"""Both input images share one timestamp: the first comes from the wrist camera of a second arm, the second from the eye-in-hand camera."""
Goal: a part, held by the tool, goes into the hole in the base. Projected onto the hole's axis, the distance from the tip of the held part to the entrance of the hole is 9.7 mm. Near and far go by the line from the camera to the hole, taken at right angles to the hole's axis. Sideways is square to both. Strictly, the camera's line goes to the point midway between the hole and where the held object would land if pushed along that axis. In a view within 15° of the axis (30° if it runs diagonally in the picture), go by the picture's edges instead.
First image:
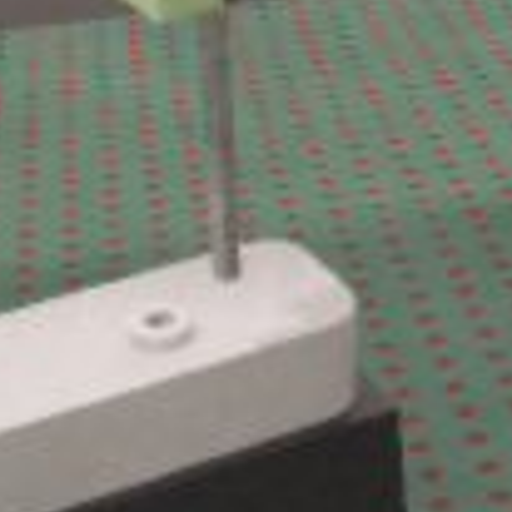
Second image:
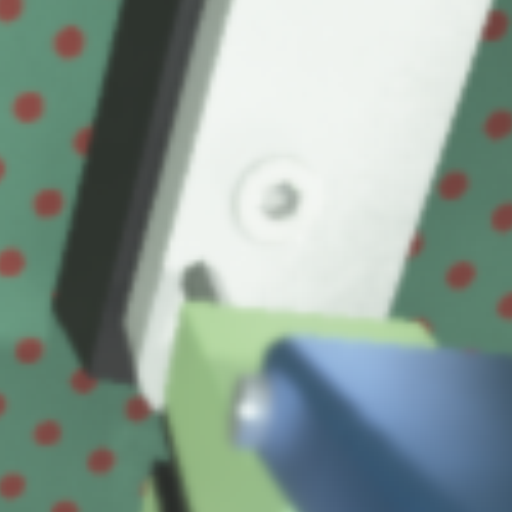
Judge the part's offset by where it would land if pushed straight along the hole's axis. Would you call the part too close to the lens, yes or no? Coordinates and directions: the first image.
Yes
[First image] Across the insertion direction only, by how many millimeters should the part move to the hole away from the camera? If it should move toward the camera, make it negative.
+5.3 mm
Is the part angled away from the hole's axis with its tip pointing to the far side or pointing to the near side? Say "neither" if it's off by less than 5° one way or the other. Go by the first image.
neither
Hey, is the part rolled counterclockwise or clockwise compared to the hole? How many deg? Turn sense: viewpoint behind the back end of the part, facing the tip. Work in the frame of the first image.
Hard to tell from this view: somewhere between 4° clockwise and 28° counterclockwise. A closer look or another angle would help.
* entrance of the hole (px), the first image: (158, 318)
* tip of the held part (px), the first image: (226, 276)
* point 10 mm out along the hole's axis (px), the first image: (154, 259)
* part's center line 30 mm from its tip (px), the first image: (216, 81)
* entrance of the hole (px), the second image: (280, 202)
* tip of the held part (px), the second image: (198, 277)
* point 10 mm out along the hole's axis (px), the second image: (295, 230)
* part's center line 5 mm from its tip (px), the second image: (204, 292)
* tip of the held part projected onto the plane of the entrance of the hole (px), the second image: (188, 248)
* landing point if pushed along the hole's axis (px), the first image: (229, 333)
